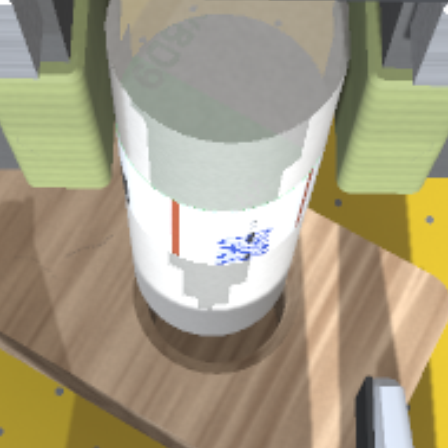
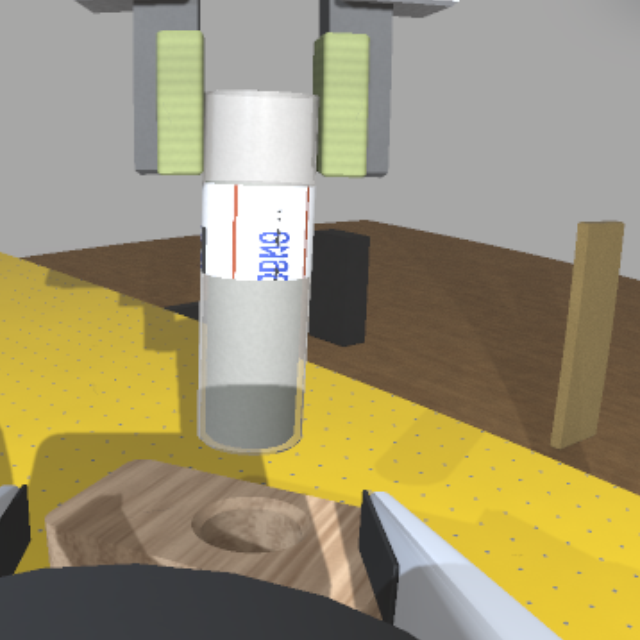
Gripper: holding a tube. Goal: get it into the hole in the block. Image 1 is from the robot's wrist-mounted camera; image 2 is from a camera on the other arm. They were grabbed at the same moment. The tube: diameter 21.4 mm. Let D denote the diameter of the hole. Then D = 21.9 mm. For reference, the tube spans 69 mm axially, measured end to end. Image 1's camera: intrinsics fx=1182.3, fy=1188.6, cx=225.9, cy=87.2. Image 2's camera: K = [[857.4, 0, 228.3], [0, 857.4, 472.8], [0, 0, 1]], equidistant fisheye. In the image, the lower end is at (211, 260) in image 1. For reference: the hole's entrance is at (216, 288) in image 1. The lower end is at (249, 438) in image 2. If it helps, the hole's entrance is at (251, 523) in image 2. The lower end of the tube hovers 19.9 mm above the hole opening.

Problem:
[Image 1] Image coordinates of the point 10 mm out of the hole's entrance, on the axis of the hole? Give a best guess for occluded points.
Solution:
(216, 273)
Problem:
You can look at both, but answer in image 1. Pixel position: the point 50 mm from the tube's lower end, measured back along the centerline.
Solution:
(222, 115)
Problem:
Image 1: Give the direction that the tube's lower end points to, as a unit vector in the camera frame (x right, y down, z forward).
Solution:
[-0.03, 0.42, 0.91]
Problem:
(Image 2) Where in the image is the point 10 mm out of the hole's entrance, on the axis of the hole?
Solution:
(252, 481)
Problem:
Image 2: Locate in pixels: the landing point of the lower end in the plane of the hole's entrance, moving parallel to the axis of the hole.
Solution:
(248, 524)
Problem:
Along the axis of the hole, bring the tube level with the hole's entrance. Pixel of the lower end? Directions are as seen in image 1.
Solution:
(211, 293)
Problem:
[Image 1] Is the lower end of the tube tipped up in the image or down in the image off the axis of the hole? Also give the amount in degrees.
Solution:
Down, 2.4°
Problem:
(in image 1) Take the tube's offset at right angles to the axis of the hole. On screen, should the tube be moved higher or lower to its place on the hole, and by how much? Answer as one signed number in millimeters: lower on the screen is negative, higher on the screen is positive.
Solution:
+0.7 mm
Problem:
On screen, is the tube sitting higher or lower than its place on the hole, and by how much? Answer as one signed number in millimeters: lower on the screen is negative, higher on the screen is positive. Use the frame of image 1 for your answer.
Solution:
-0.7 mm
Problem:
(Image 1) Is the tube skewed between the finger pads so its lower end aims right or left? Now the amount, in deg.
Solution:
Left, 1.5°
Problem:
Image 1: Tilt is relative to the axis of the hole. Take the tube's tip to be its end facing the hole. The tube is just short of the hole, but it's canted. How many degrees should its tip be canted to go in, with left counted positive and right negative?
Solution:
-1.6°
